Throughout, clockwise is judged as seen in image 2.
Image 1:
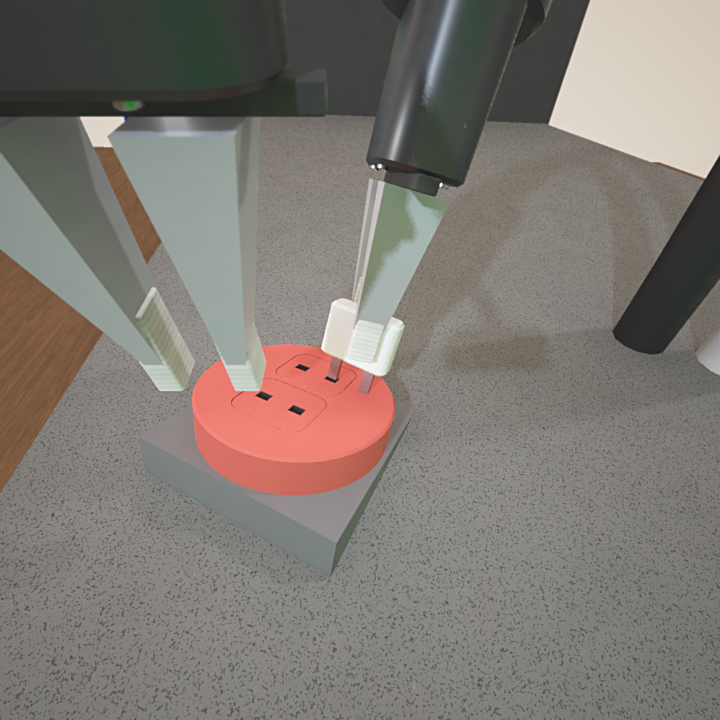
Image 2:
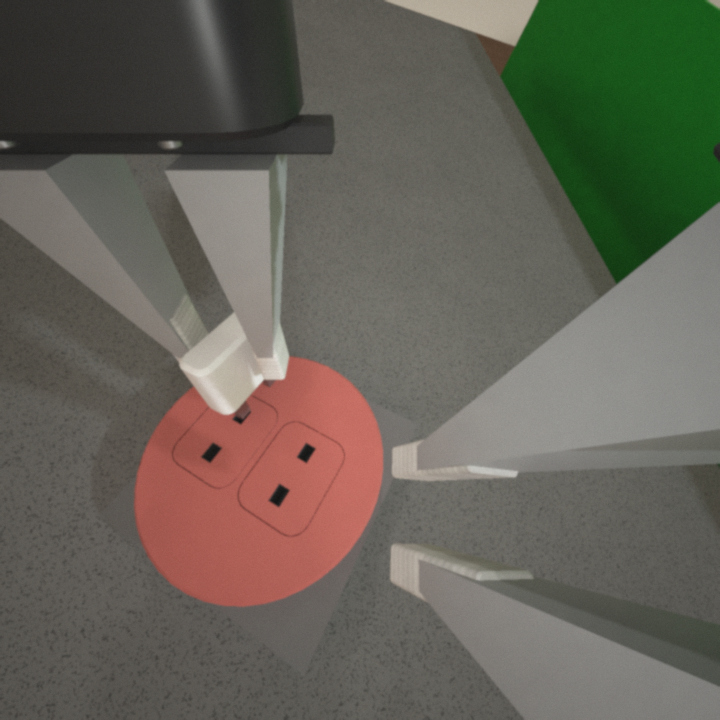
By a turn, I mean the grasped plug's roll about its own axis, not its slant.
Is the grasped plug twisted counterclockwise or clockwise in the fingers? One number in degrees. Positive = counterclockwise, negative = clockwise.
-27
